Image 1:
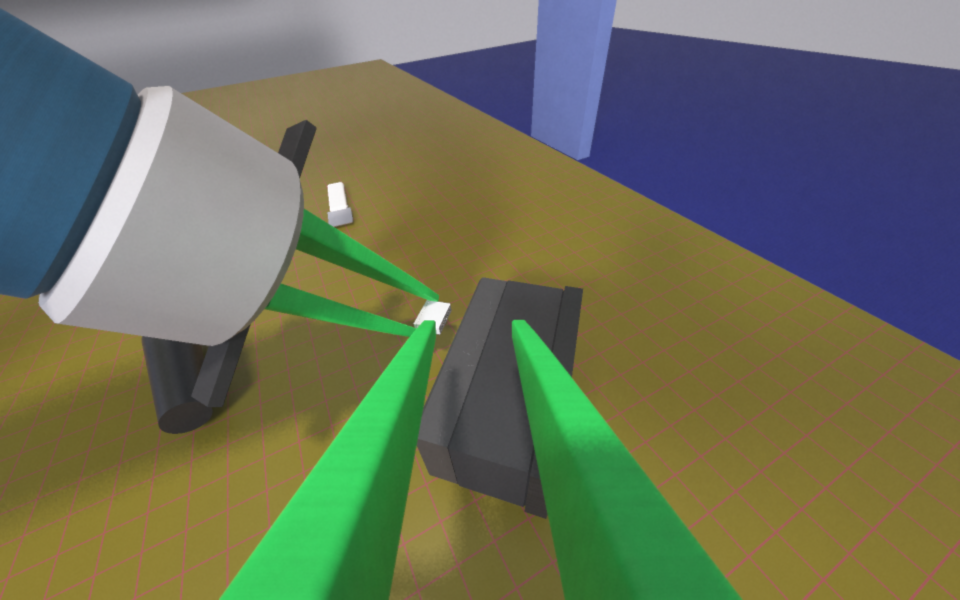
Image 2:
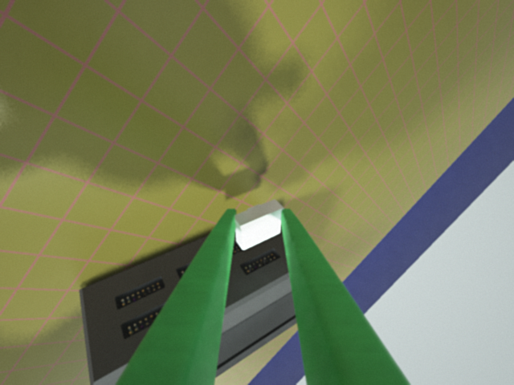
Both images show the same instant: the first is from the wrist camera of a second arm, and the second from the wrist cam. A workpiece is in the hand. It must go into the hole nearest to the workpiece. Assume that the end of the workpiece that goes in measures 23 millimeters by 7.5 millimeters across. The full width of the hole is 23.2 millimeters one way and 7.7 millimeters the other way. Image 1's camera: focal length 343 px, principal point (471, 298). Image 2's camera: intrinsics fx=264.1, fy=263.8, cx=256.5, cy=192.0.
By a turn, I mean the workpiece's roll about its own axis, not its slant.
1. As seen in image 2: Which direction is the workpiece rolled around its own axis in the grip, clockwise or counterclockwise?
Counterclockwise

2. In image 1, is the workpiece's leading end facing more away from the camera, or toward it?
Toward

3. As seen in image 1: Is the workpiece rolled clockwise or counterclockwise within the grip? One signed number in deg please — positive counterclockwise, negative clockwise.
-32

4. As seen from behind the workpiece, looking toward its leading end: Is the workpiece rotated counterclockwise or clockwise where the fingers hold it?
Counterclockwise
